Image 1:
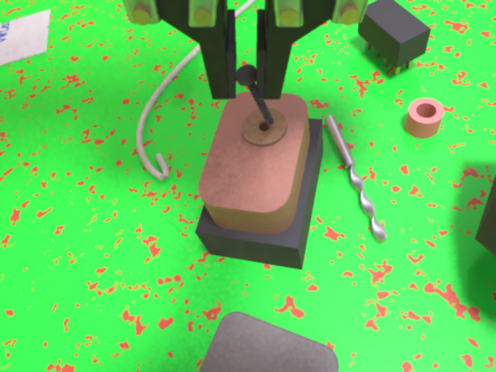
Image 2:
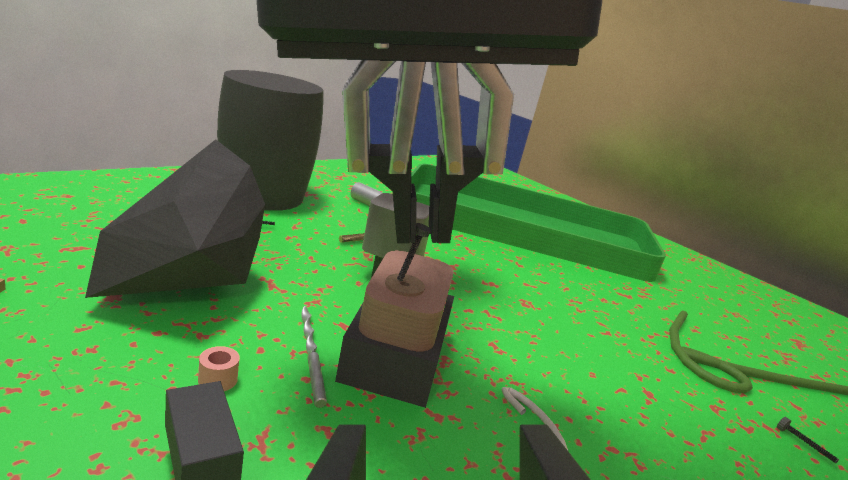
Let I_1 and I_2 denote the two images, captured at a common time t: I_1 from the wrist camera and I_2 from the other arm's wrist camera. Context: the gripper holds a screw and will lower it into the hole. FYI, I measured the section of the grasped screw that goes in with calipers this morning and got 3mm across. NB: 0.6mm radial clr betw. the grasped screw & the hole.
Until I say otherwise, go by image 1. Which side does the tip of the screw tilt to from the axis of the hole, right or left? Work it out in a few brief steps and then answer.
Tip at (270, 122)
20 mm back along its center line: (252, 85)
If it were straight, that would be at (262, 84)
The difference has a component of 11.0 px left
At about 3.0 px/mm, that's 11.0 / 3.0 = 3.7 mm
Its back end leans asin(3.7 / 20) = 11° that way, so its tip points right
=> right
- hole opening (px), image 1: (263, 125)
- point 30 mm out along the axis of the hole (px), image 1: (250, 65)
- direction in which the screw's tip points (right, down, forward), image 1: [0.36, 0.49, 0.80]
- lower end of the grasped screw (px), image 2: (399, 279)
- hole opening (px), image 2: (405, 283)
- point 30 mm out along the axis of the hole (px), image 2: (419, 220)
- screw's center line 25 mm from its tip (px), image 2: (421, 230)
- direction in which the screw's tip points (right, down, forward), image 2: [-0.39, 0.85, 0.36]
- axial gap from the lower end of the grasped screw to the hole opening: 1.4 mm
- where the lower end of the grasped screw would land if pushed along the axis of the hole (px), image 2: (399, 282)
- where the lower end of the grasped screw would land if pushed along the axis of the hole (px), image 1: (271, 124)
